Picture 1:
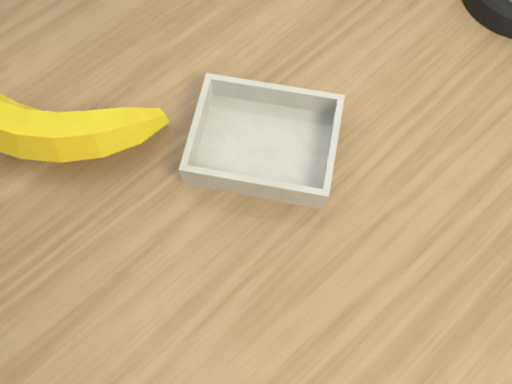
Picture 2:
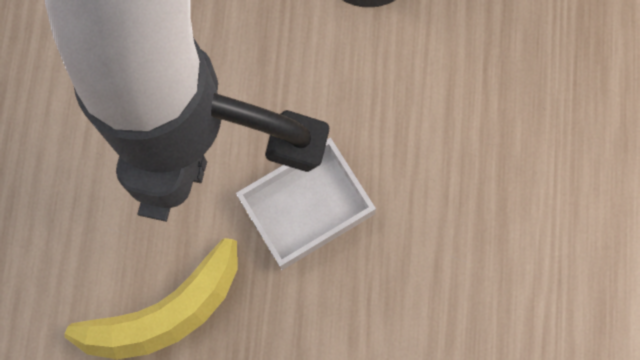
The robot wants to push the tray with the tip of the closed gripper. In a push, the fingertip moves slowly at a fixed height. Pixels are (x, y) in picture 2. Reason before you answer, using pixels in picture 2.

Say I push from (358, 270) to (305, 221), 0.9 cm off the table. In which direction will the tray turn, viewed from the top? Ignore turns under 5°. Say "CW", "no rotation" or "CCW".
Center of mass: (306, 204)
Looking along the push, its line passes 1.1 cm left of the center of mass.
Pushing on the left turns it clockwise.
Answer: CW
